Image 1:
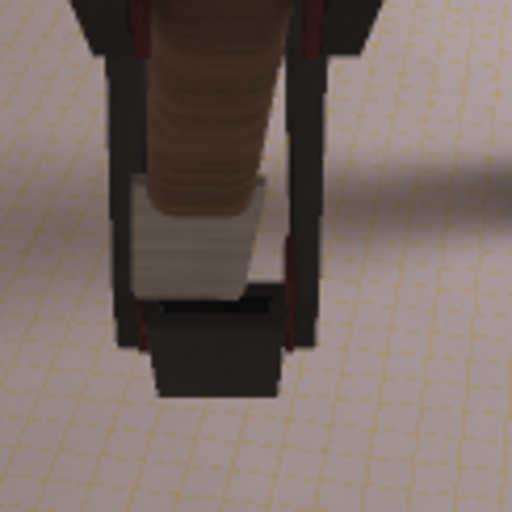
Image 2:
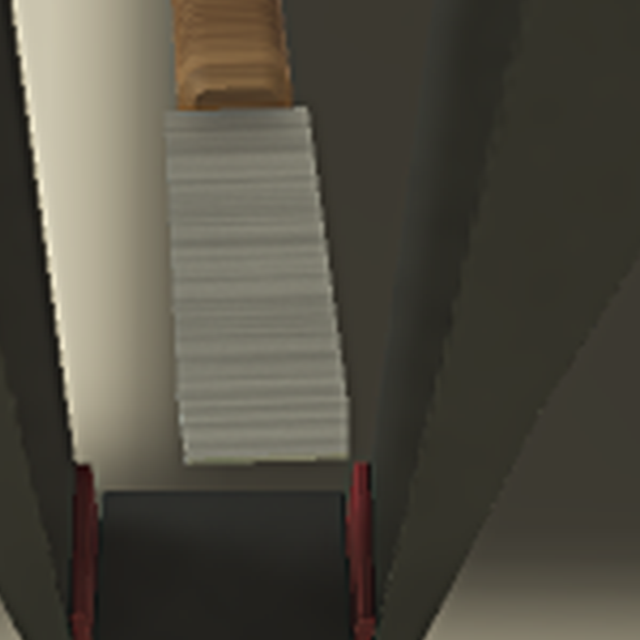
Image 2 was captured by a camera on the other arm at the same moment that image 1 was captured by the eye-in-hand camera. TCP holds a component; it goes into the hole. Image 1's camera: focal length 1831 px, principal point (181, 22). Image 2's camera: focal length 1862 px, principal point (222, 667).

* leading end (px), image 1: (187, 296)
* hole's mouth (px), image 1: (215, 303)
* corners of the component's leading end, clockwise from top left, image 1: (136, 293), (238, 294), (238, 299), (135, 298)
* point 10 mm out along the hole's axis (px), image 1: (215, 289)
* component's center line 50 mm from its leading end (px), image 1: (196, 208)
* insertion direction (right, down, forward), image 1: [0.02, 0.38, 0.92]
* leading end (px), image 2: (267, 458)
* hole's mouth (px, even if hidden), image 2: (222, 516)
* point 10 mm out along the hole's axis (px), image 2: (222, 449)
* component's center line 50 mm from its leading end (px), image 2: (241, 177)
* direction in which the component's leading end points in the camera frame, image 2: [0.05, 0.77, -0.64]
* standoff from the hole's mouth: 9.9 mm
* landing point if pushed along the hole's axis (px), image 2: (268, 525)
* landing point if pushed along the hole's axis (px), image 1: (188, 310)
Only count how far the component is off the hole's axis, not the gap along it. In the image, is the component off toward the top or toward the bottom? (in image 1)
Bottom
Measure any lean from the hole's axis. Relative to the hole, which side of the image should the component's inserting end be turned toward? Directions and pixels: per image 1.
Right
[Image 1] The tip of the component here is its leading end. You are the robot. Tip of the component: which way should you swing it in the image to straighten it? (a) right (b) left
a
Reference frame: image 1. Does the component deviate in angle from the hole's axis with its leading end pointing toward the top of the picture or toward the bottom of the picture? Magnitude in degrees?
0 deg
